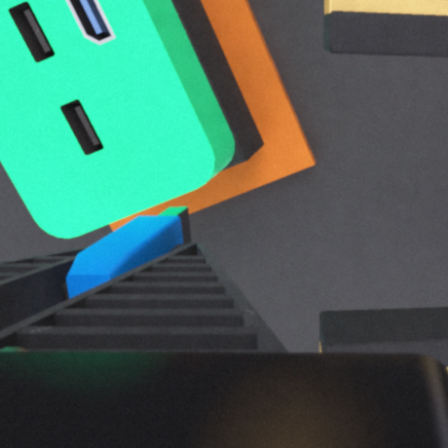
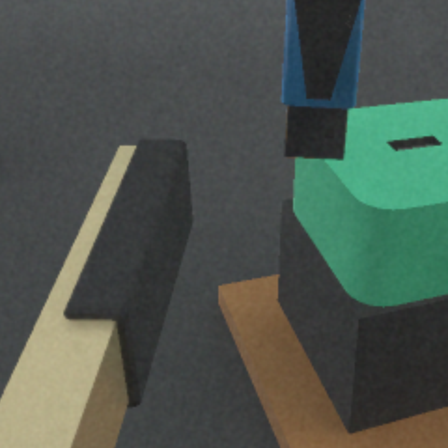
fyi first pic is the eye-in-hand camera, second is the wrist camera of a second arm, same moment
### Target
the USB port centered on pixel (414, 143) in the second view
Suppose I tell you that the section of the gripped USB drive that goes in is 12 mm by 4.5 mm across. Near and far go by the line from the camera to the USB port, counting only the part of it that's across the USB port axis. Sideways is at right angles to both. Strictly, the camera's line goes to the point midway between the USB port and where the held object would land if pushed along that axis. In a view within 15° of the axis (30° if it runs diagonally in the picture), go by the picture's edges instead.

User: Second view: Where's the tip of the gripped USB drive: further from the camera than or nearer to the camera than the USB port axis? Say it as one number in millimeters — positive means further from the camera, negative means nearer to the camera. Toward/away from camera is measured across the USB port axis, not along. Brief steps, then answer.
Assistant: The second view: tip at [314, 154], USB port at [414, 143]
The first view: tip at [181, 231], USB port at [82, 127]
Let g be the gap along the axis, d the offset away from the second view's camera, and s the offset to the right in the second view
s ≈ -21.4 mm
In the second view it looks -4.5 mm out along the axis: 0.9 g + 0.43 d + 0.03 s = -4.5
In the first view it looks -12.0 mm out along the axis: 0.45 g + 0.85 d - 0.29 s = -12.0
Solving: g = 8.0 mm, d = -25.6 mm
Final answer: -25.6
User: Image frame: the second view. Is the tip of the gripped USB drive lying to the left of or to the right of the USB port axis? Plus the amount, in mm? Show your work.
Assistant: Tip at [314, 154], USB port at [414, 143]
Gap along the axis ≈ 7.7 mm
Pushed straight in, it lands at [312, 188]
Its miss has a component of 97.7 px to the left
Scale that way ≈ 4.56 px/mm
Offset = 97.7 / 4.56 = 21.4 mm
Final answer: Left, 21.4 mm
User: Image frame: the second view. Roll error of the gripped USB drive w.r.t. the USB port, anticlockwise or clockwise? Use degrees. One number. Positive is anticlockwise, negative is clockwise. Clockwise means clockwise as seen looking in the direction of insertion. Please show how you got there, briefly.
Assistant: Across its tip, its midline runs from [284, 152] to [344, 156]
Matched to the USB port, that would run from [285, 157] to [341, 151]
So it's rolled about 21° clockwise
Final answer: -21
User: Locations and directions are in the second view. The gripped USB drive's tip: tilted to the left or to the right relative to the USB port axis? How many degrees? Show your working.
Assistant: Tip at [314, 154]
10 mm back along its center line: [317, 108]
If it were straight, that would be at [316, 109]
The difference has a component of 0.6 px to the right
At about 5.07 px/mm, that's 0.6 / 5.07 = 0.1 mm
Its rear end leans asin(0.1 / 10) = 1° that way, so its tip points to the left
Final answer: Left, 1°
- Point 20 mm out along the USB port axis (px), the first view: [36, 140]
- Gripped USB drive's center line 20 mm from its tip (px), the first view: [147, 259]
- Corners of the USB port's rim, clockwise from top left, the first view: [59, 106], [78, 98], [104, 148], [85, 156]
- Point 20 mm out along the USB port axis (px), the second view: [423, 62]
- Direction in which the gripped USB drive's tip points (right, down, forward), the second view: [-0.09, 0.94, 0.32]
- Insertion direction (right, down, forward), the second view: [-0.08, 0.93, 0.36]
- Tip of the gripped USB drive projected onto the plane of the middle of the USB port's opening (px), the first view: [190, 221]
